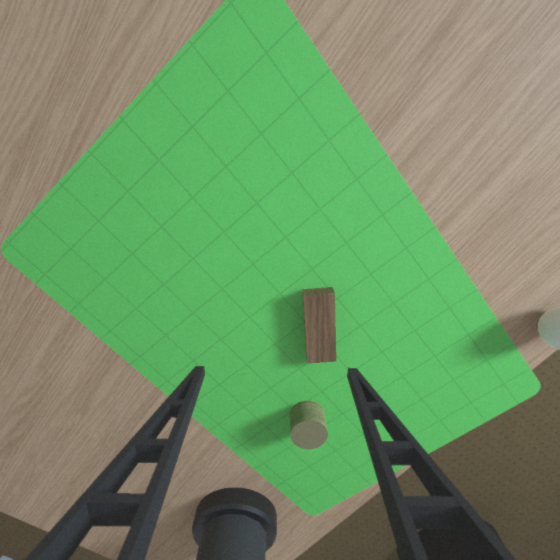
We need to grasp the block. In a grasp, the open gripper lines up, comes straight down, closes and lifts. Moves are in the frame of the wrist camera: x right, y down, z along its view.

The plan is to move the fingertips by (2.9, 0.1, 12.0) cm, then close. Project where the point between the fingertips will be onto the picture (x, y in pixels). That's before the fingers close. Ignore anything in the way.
(312, 331)

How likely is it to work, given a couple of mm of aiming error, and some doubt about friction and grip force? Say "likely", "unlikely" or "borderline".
likely
